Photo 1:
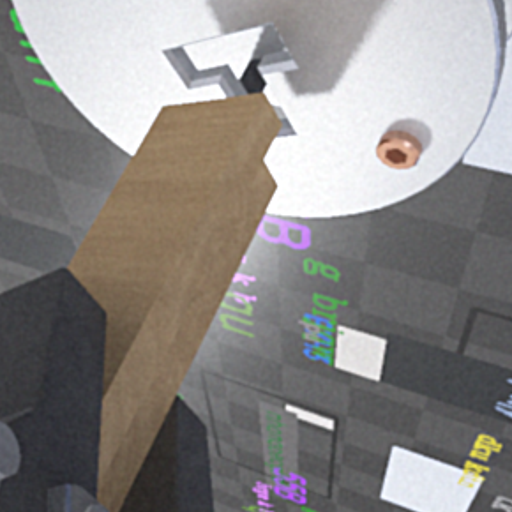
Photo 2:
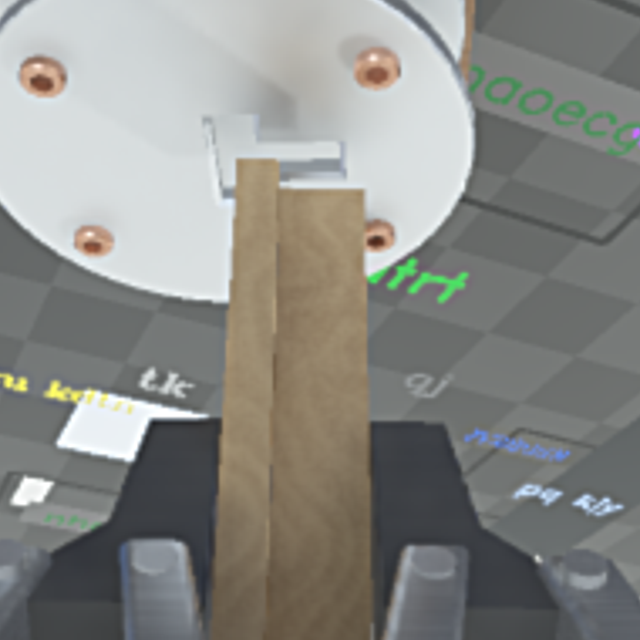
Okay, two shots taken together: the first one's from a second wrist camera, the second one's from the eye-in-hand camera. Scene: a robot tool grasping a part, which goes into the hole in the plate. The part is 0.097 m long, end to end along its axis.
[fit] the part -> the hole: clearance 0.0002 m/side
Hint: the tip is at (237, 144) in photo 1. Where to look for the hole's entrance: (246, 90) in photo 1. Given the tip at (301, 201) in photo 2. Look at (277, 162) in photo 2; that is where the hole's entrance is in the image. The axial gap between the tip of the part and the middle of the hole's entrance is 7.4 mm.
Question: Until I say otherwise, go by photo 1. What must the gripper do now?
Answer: Turn the part 4° anticlockwise, as seen from its rear end. Shift the part 2.7 mm to the left and 2.3 mm nearer to the camera. Then guide it straight in.

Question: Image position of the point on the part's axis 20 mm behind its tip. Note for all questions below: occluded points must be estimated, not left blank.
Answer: (180, 252)

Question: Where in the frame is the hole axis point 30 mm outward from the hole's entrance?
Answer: (159, 250)

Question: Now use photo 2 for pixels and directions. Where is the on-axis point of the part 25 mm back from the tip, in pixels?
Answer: (298, 351)

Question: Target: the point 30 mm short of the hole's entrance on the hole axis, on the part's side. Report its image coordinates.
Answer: (271, 337)

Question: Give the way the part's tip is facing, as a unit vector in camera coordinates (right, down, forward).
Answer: [0.01, -0.85, 0.52]

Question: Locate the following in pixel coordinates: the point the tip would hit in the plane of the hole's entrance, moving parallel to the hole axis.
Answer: (301, 161)

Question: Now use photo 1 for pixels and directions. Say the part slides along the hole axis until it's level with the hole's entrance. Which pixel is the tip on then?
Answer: (257, 108)
